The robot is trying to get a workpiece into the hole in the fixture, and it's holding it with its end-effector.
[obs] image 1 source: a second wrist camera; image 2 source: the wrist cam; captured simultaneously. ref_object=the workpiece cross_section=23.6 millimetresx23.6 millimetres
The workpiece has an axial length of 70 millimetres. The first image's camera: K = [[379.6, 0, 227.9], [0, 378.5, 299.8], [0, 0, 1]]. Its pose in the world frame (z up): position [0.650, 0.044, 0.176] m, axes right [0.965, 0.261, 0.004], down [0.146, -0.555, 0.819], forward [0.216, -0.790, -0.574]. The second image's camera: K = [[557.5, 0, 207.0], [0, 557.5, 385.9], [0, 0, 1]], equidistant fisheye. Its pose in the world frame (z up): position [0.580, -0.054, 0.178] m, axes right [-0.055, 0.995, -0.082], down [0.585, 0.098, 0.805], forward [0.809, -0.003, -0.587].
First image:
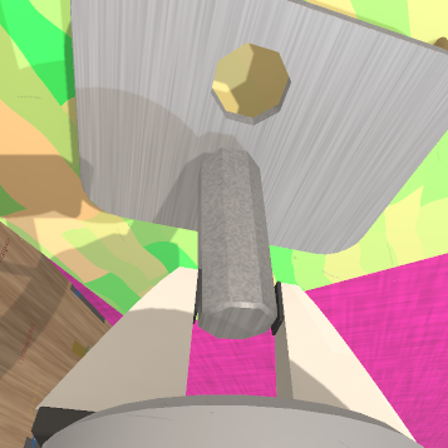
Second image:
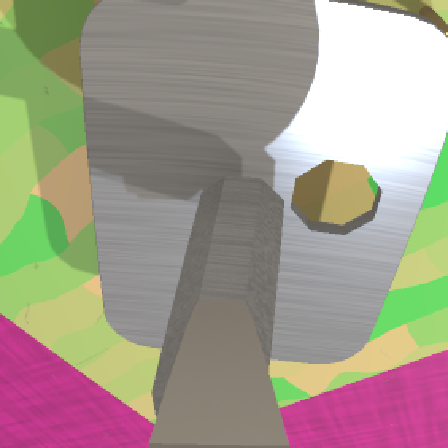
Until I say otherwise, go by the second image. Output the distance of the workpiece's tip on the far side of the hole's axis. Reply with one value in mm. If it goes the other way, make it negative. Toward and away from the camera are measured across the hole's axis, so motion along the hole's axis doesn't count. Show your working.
The second image: tip at [242, 207], hole at [336, 199]
The first image: tip at [228, 171], hole at [250, 87]
Let g be the gap along the axis, d the offset away from the second image's camera, and s the offset to the right in the second image
s ≈ -28.1 mm
In the second image it looks -1.7 mm out along the axis: 0.57 g + 0.81 d + 0.11 s = -1.7
In the first image it looks -11.6 mm across the axis (right is positive): 0.98 d + 0.19 s = -11.6
Solving: g = 11.5 mm, d = -6.4 mm
=> -6.4
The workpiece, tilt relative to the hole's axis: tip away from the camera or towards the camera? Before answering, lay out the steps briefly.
Tip at [242, 207]
30 mm back along its center line: [230, 280]
If it were straight, that would be at [238, 276]
The difference has a component of 3.7 px away from the camera
At about 2.94 px/mm, that's 3.7 / 2.94 = 1.3 mm
Its tail end leans asin(1.3 / 30) = 2° that way, so its tip points towards the camera
=> Towards
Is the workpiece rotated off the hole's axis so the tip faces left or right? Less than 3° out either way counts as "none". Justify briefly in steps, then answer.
Tip at [242, 207]
30 mm back along its center line: [230, 280]
If it were straight, that would be at [238, 276]
The difference has a component of 8.4 px left
At about 3.96 px/mm, that's 8.4 / 3.96 = 2.1 mm
Its tail end leans asin(2.1 / 30) = 4° that way, so its tip points right
=> Right
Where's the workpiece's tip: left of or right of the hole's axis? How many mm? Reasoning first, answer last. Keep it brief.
Tip at [242, 207], hole at [336, 199]
Gap along the axis ≈ 11.6 mm
Pushed straight in, it lands at [243, 185]
Its miss has a component of 91.6 px left
Scale that way ≈ 3.26 px/mm
Offset = 91.6 / 3.26 = 28.1 mm
=> Left, 28.1 mm
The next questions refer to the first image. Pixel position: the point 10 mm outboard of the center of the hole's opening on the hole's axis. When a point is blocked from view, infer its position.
[251, 101]
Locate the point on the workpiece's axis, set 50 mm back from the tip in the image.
[234, 272]
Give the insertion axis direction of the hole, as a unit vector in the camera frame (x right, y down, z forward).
[0.00, -0.82, 0.57]
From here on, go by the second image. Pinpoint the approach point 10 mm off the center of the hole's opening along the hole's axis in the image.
[339, 218]
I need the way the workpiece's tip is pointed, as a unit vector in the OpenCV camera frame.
[0.15, -0.83, 0.54]
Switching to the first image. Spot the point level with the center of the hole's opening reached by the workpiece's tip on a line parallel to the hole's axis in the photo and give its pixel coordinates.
[228, 154]
